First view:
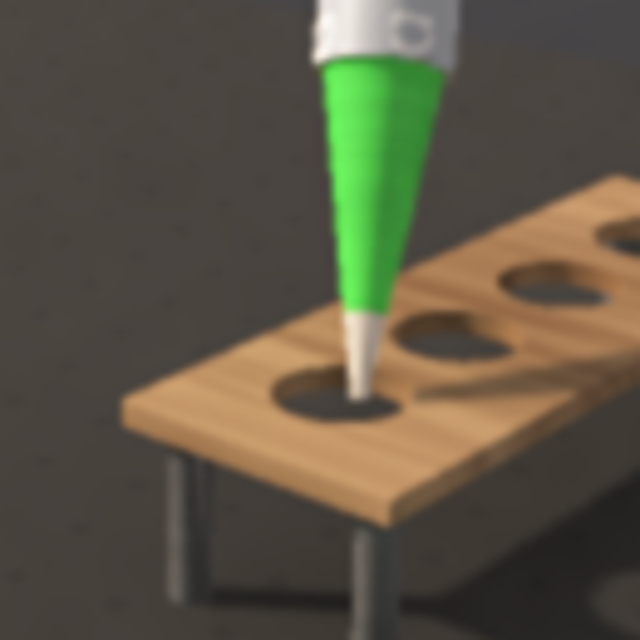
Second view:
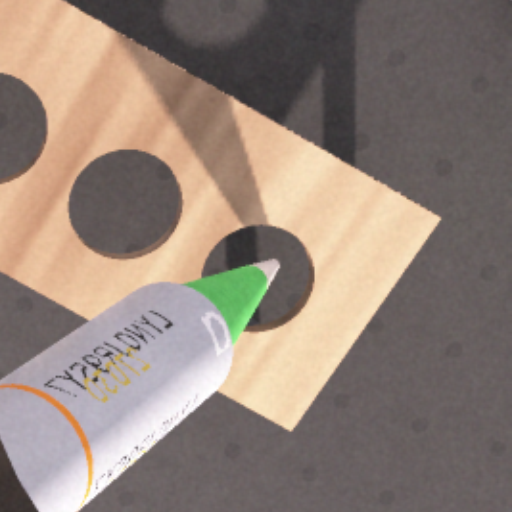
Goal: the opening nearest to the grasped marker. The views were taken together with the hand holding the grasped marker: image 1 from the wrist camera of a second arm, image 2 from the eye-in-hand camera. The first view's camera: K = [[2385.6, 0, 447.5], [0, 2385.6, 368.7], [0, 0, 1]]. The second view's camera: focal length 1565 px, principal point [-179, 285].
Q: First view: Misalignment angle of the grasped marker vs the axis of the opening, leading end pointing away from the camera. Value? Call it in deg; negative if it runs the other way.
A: -32
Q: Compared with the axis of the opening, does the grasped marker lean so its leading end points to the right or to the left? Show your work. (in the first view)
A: Leading end at [359, 398]
30 mm back along its center line: [379, 143]
If it were straight, that would be at [366, 149]
The difference has a component of 13.2 px to the right
At about 8.87 px/mm, that's 13.2 / 8.87 = 1.5 mm
Its back end leans asin(1.5 / 30) = 3° that way, so its leading end points to the left
=> left
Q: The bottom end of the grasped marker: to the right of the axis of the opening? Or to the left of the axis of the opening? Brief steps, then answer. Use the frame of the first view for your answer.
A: Leading end at [359, 398], opening at [341, 393]
Gap along the axis ≈ 0.6 mm
Pushed straight in, it lands at [359, 403]
Its miss has a component of 18.5 px to the right
Scale that way ≈ 8.7 px/mm
Offset = 18.5 / 8.7 = 2.1 mm
=> right
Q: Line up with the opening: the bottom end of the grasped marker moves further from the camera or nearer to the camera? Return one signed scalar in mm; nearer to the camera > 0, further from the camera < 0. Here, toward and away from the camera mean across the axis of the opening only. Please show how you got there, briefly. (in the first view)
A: The first view: leading end at [359, 398], opening at [341, 393]
The second view: leading end at [274, 264], opening at [257, 279]
Let g be the gap along the axis, d the offset away from the first view's camera, and s the offset to the right in the first view
s ≈ 2.1 mm
In the first view it looks -0.5 mm out along the axis: 0.91 g + 0.41 d = -0.5
In the second view it looks 3.2 mm across the axis (right is positive): -0.86 d + 0.51 s = 3.2
Solving: g = 0.6 mm, d = -2.5 mm
=> -2.5
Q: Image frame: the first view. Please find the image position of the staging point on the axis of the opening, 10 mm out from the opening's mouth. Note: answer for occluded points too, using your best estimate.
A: [343, 313]
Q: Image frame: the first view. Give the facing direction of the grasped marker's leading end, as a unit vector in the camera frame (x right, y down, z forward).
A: [-0.07, 0.99, -0.14]
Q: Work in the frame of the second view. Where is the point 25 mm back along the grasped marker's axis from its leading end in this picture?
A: [210, 312]
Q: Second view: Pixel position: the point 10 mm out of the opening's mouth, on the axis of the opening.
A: [273, 299]
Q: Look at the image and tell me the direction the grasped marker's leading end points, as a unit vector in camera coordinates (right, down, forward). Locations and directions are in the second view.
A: [0.57, -0.27, 0.78]
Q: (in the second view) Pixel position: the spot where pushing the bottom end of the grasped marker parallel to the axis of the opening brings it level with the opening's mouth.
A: [273, 263]
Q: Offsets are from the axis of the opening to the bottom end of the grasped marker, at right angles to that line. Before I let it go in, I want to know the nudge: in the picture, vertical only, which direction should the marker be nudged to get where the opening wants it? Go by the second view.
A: Down
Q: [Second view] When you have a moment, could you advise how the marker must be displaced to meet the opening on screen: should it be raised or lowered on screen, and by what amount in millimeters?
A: Lowered, 2.5 mm
